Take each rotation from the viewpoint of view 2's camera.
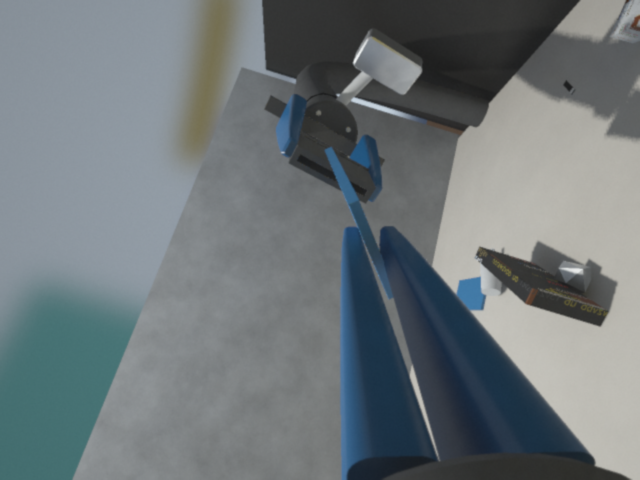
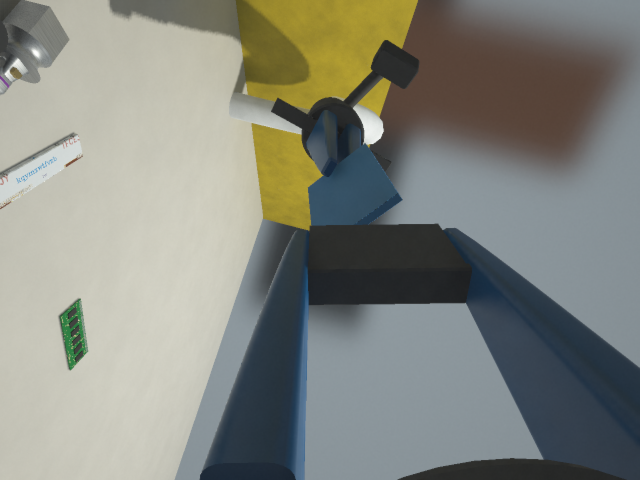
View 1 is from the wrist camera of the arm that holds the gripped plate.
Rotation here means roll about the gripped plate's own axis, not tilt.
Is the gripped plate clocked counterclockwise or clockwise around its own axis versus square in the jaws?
Clockwise
